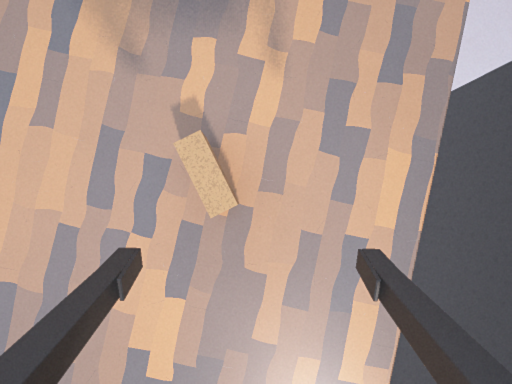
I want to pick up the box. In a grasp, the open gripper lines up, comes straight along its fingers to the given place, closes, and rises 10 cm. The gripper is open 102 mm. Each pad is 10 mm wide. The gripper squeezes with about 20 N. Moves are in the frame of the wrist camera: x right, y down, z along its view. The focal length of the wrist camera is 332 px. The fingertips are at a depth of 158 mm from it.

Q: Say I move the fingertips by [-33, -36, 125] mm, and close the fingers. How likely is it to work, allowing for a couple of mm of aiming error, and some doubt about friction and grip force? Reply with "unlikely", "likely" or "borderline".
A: likely

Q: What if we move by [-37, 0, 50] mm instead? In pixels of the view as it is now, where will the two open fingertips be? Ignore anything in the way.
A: [110, 240] and [274, 241]

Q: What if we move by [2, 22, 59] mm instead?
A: [175, 273] and [331, 273]

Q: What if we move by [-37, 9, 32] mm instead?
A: [96, 261] and [275, 262]

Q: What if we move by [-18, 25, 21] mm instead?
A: [121, 296] and [311, 297]

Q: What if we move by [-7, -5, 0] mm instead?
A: [126, 245] and [340, 246]

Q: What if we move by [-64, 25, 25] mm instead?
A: [40, 293] and [226, 294]

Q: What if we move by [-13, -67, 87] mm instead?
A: [165, 143] and [303, 144]
